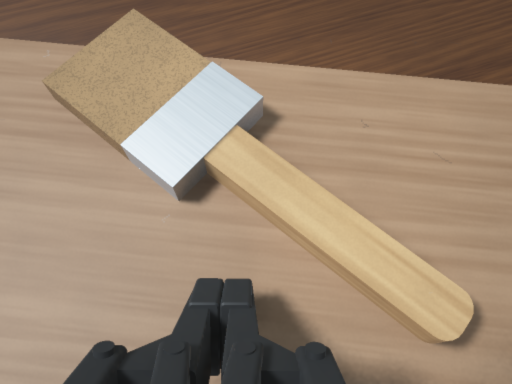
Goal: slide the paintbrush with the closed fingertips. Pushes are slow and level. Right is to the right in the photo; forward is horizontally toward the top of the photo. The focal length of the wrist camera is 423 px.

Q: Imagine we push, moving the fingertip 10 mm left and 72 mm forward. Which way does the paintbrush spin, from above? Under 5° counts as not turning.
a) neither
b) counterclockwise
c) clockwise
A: a
